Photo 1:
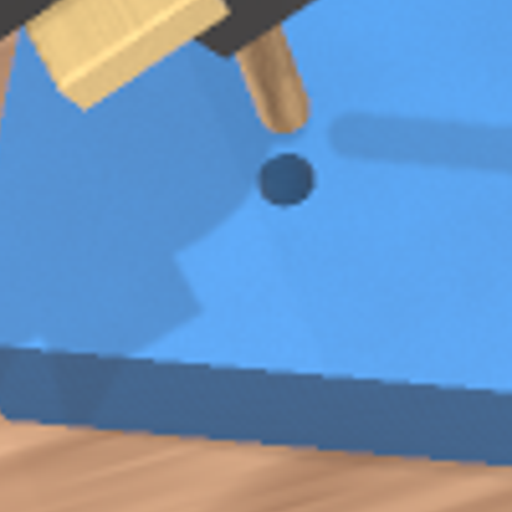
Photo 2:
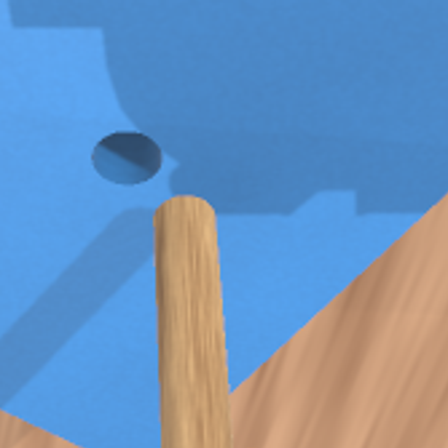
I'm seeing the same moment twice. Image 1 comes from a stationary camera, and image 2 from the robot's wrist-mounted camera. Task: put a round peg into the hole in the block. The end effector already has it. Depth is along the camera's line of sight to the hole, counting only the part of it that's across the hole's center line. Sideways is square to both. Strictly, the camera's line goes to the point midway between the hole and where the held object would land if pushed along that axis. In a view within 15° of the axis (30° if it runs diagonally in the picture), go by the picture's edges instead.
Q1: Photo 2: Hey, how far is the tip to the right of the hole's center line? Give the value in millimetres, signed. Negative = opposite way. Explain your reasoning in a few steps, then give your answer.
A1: Tip at (184, 218), hole at (127, 158)
Gap along the axis ≈ 4.7 mm
Pushed straight in, it lands at (184, 185)
Its miss has a component of 58.3 px to the right
Scale that way ≈ 10.33 px/mm
Offset = 58.3 / 10.33 = 5.6 mm
So: 5.6
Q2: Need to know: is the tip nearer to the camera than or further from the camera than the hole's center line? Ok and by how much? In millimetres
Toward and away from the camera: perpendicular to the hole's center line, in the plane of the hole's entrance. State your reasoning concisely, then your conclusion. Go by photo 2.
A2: Photo 2: tip at (184, 218), hole at (127, 158)
Photo 1: tip at (285, 110), hole at (286, 179)
Let g be the gap along the axis, d the offset away from photo 2's camera, and s the offset to the right in photo 2
s ≈ 5.6 mm
In photo 2 it looks 5.5 mm out along the axis: 0.65 g + 0.76 d - 0.02 s = 5.5
In photo 1 it looks 2.7 mm across the axis (right is positive): 0.99 d - 0.11 s = 2.7
Solving: g = 4.7 mm, d = 3.3 mm
So: 3.3 mm further
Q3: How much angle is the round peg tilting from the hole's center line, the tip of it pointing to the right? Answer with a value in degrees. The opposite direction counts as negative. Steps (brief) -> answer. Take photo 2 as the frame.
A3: Tip at (184, 218)
20 mm back along its center line: (193, 376)
If it were straight, that would be at (183, 377)
The difference has a component of 9.7 px to the right
At about 11.68 px/mm, that's 9.7 / 11.68 = 0.8 mm
Its tail end leans asin(0.8 / 20) = 2° that way, so its tip points to the left
So: -2
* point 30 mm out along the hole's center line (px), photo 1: (240, 59)
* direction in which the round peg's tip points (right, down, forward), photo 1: [0.04, 0.38, 0.92]
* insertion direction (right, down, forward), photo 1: [0.02, 0.35, 0.94]
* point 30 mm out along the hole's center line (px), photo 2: (115, 396)
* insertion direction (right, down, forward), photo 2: [-0.01, -0.57, 0.82]
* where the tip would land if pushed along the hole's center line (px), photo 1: (292, 128)
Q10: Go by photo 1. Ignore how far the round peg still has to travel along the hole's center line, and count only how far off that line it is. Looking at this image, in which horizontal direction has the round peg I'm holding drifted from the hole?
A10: To the right.
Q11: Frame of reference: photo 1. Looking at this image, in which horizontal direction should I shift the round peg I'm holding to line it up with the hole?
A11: To the left.
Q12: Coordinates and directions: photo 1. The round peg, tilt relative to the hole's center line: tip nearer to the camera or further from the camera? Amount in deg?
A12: 2° nearer
